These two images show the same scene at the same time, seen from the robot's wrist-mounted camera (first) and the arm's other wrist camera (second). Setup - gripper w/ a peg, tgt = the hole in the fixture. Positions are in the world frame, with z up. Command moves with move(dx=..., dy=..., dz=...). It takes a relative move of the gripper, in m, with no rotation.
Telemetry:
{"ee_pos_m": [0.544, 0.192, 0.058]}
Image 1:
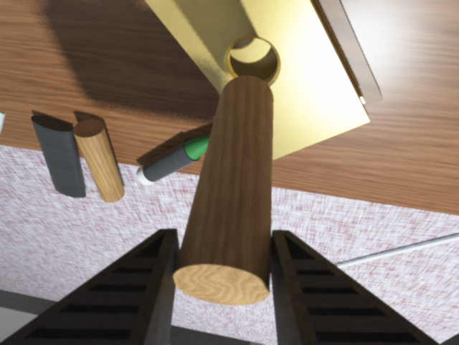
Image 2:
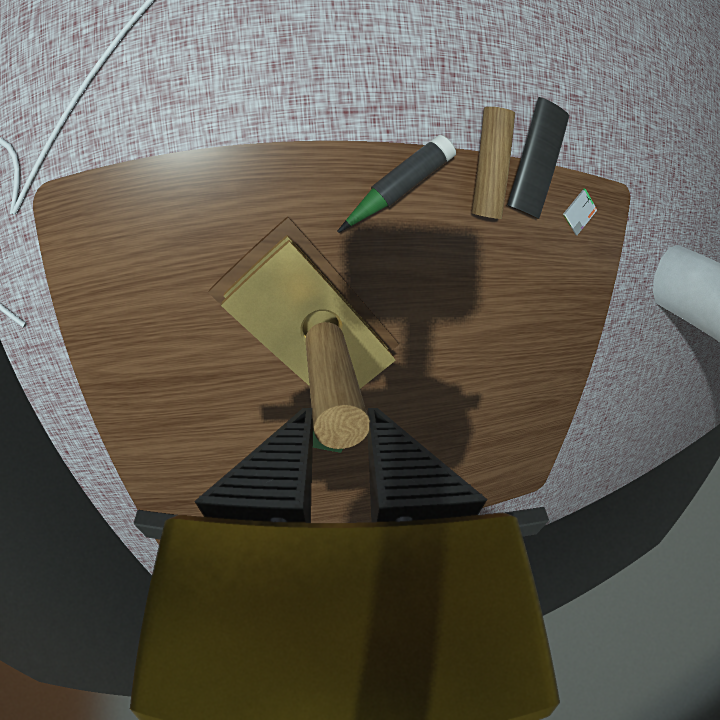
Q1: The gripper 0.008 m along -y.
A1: move(dx=0.000, dy=-0.008, dz=0.000)
